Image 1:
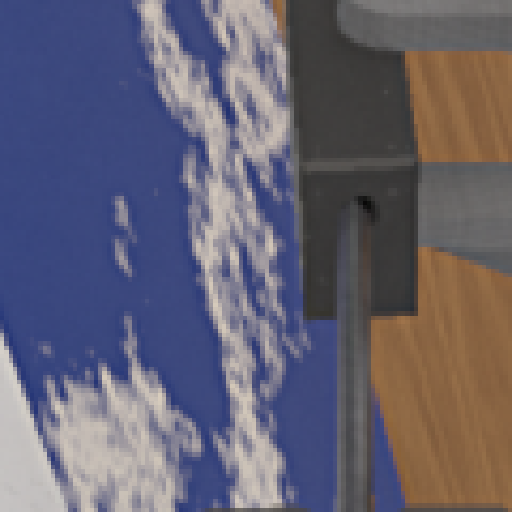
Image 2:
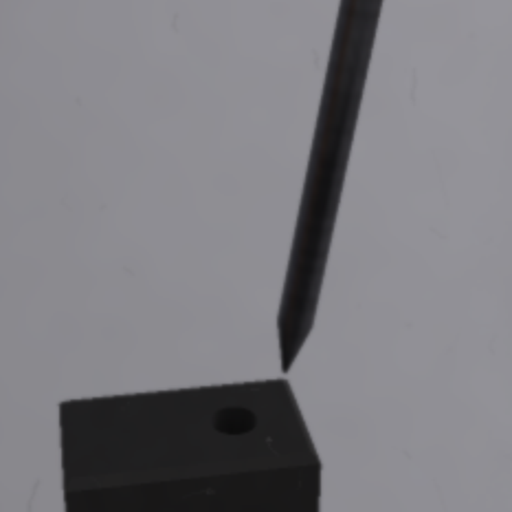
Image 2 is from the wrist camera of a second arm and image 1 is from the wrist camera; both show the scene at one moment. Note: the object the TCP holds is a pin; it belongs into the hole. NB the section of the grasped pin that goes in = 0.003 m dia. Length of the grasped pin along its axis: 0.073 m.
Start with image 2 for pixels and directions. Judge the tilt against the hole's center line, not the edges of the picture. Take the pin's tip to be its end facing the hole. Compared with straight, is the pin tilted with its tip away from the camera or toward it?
It's tilted with its tip toward the camera.

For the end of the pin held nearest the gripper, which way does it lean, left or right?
right

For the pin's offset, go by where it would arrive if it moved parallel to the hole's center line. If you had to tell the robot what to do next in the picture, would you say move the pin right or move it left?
I'd say move it left.

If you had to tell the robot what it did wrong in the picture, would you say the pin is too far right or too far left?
I'd say it's too far right.

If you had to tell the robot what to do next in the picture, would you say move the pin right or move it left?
I'd say move it left.

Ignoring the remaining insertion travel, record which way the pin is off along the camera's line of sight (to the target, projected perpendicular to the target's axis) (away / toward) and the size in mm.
Away, 1.8 mm
